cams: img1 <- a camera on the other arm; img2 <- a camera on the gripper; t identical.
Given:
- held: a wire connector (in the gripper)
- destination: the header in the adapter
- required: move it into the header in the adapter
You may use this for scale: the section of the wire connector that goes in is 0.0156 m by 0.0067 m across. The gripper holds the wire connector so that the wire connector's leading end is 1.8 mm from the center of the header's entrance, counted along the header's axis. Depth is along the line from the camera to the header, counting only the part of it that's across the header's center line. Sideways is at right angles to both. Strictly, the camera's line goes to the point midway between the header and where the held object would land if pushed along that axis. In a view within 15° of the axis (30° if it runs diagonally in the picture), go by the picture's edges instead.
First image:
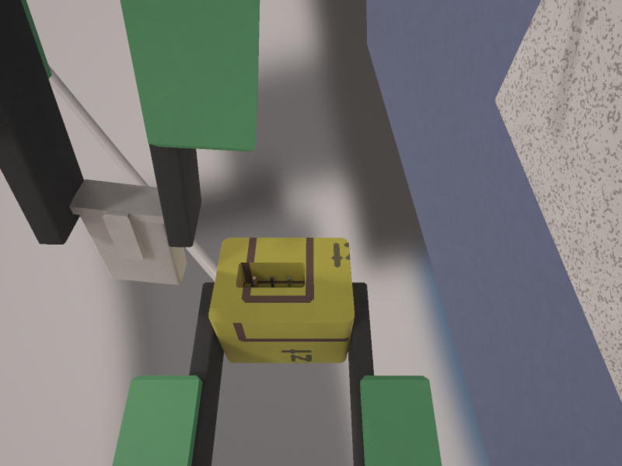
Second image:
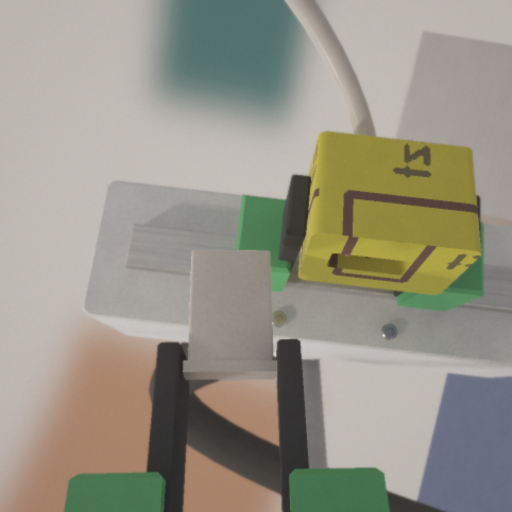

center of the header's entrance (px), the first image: (271, 274)
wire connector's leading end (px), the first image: (150, 270)
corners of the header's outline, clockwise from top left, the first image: (239, 262), (305, 262), (304, 287), (235, 287)
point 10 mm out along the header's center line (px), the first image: (267, 249)
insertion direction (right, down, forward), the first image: [0.00, 0.64, 0.77]
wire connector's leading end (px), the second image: (230, 256)
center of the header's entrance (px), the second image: (367, 264)
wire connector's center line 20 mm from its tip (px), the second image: (230, 353)
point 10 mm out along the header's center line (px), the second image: (367, 310)
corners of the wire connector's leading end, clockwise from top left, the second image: (191, 248), (270, 250), (266, 263), (192, 262)
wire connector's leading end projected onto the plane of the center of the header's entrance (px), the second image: (231, 248)
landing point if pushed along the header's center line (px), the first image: (152, 274)

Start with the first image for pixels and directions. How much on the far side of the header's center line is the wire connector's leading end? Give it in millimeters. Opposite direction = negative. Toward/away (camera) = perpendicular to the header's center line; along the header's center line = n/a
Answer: +12.0

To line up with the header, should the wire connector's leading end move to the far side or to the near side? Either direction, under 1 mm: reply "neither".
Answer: near side

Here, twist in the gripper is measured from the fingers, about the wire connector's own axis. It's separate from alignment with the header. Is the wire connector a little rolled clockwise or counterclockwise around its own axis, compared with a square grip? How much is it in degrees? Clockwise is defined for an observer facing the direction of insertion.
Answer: clockwise, 6 degrees

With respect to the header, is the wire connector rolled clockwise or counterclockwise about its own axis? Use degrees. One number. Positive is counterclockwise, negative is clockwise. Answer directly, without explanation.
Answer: -2

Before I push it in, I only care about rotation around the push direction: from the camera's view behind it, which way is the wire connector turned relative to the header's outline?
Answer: Clockwise
